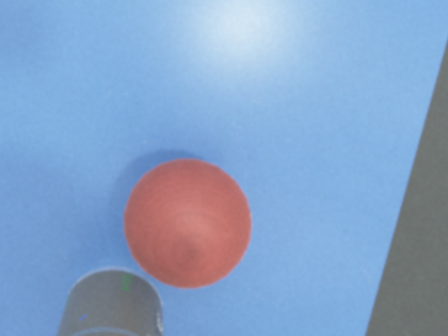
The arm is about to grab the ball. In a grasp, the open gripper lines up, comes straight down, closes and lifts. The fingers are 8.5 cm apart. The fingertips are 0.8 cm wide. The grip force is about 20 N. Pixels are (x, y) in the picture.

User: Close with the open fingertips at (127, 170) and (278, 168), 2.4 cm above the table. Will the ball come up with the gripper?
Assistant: No.
